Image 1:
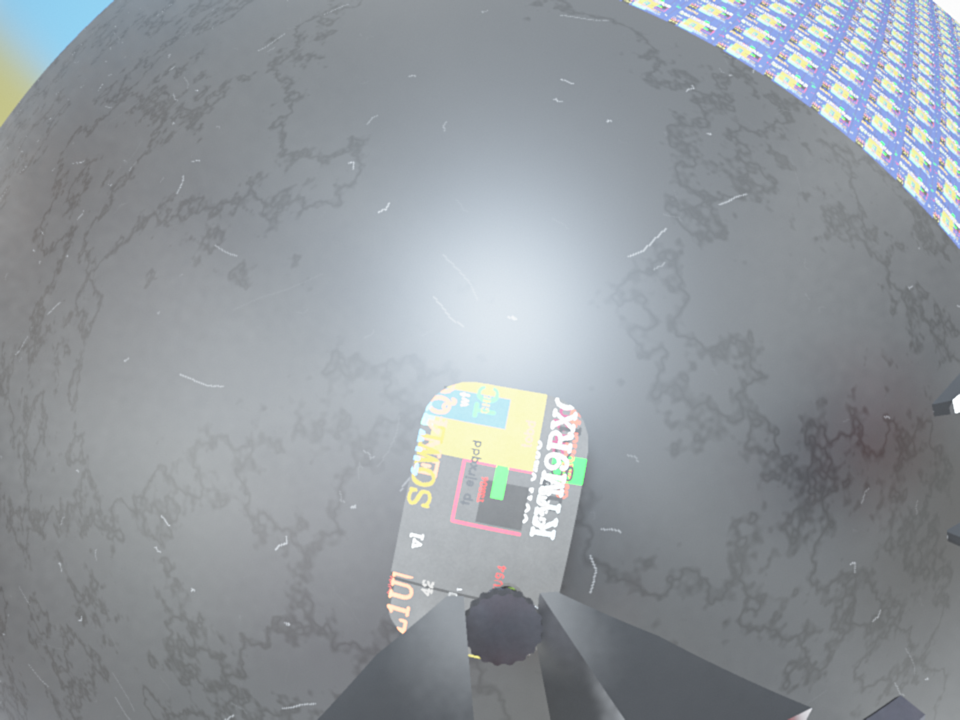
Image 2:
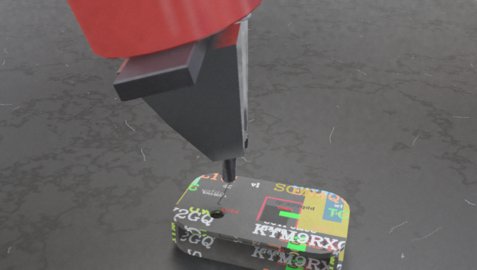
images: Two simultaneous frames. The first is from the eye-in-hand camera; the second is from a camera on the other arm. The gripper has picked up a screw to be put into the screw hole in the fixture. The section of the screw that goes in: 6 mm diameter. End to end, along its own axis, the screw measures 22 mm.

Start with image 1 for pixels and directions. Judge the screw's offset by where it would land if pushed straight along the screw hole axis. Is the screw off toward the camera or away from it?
toward
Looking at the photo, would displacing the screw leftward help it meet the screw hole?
No
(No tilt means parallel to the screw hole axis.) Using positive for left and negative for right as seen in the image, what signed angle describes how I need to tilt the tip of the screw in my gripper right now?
-6°
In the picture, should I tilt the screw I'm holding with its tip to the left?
No
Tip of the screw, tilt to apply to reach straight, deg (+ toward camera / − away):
2°
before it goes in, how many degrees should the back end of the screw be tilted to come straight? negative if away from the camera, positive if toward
-2°
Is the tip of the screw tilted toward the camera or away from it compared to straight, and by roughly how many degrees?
Away from the camera, 2°
